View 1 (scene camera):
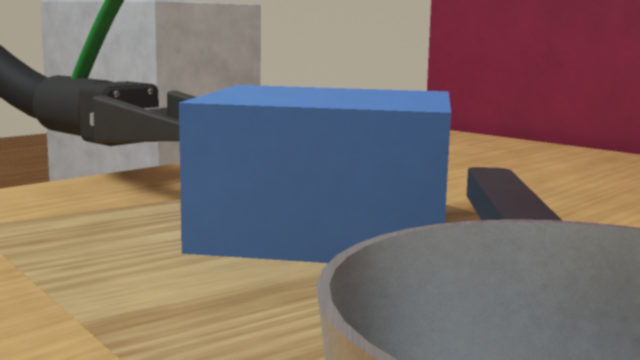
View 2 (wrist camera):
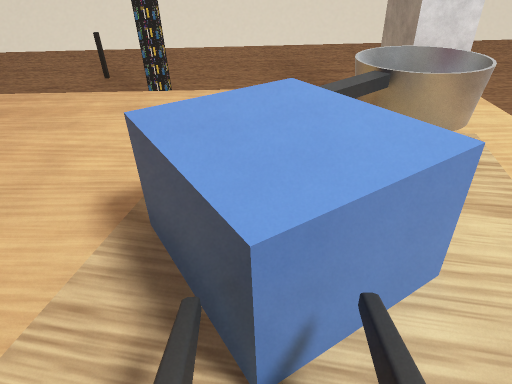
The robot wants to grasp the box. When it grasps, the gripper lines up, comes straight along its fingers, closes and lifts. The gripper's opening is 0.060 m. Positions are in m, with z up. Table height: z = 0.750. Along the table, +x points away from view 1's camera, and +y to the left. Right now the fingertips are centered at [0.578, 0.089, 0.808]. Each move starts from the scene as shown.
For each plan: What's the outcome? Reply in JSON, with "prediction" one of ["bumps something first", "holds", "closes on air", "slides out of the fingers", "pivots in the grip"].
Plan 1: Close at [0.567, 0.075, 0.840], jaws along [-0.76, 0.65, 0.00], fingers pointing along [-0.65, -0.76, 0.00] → {"prediction": "slides out of the fingers"}
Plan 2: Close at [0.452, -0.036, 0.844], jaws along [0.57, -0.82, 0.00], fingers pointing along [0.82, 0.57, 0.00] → {"prediction": "slides out of the fingers"}
